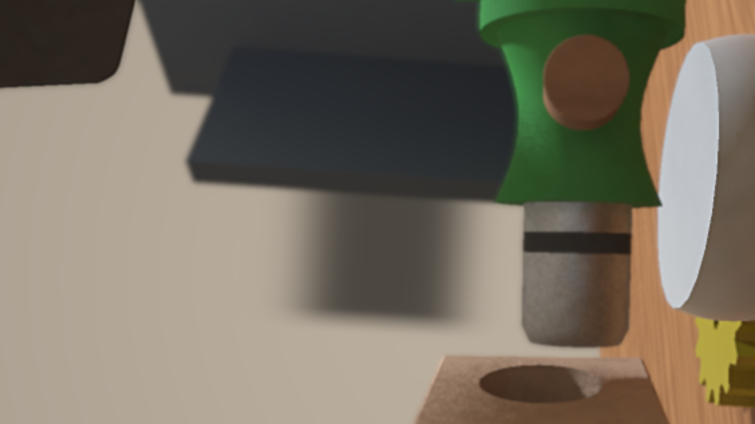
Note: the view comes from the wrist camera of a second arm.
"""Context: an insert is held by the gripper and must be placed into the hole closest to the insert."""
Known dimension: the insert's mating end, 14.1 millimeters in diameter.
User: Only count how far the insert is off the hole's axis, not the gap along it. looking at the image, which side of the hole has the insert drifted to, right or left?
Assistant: right

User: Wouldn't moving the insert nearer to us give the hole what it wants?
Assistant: Yes

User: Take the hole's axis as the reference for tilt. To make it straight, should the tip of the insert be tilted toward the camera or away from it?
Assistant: The tip should be tilted 9° away from the camera.

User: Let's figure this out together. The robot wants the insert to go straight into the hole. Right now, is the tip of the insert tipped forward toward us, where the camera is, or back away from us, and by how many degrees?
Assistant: Forward toward us, 9 degrees.
